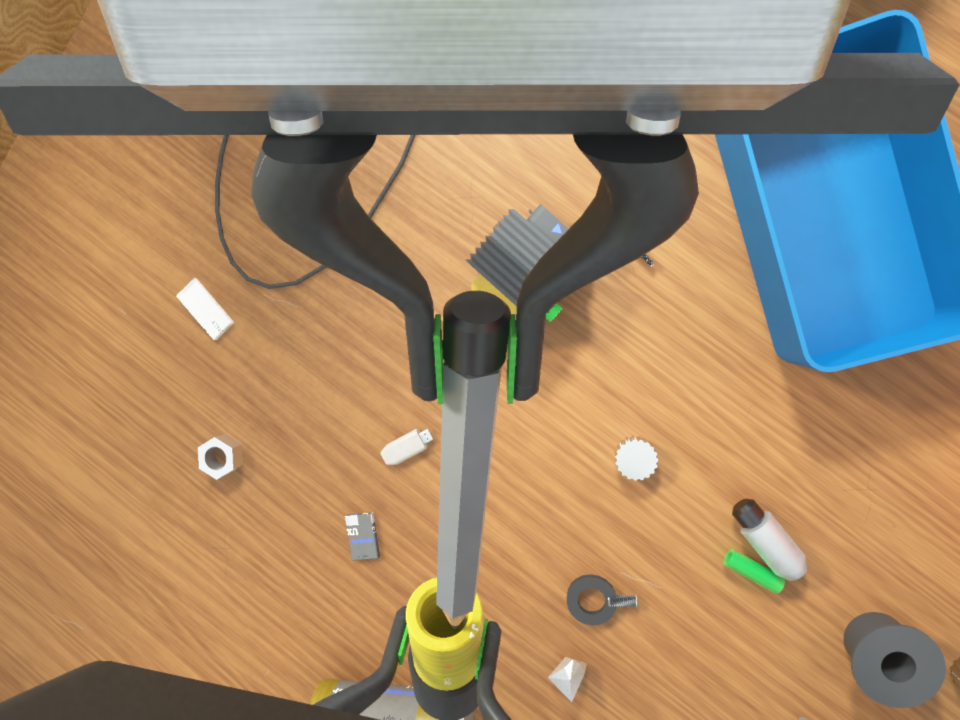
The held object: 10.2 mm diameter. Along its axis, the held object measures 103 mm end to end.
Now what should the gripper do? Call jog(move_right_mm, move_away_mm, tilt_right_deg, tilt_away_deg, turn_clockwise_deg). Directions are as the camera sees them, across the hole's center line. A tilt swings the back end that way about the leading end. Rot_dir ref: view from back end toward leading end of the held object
jog(-2.4, 4.3, -3, -1, 0)

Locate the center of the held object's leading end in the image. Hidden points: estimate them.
[454, 626]

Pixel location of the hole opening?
[444, 611]

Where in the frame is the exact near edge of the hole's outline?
[445, 636]

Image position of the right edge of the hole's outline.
[468, 609]

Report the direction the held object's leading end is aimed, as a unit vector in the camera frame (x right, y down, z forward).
[-0.06, 0.74, 0.67]

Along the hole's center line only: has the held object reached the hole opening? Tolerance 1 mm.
Yes

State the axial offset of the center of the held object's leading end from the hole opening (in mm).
0 mm

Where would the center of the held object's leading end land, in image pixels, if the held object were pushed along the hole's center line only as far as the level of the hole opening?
[454, 627]
